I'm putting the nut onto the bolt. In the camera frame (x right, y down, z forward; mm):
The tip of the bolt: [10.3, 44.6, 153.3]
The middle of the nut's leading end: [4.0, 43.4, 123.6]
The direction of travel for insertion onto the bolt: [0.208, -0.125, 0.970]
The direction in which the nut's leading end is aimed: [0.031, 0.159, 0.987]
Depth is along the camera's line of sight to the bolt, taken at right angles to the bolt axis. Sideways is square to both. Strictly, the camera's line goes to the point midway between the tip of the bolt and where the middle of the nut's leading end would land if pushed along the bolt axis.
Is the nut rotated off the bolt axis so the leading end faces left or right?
left

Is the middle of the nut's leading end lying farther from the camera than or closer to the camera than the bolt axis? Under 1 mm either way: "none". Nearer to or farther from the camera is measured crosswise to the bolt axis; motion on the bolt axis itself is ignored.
closer

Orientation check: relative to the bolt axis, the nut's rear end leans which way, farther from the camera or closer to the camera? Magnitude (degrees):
18.8° closer
